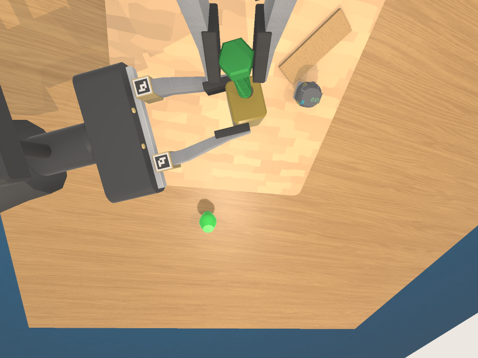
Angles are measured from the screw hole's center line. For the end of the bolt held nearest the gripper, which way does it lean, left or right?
left
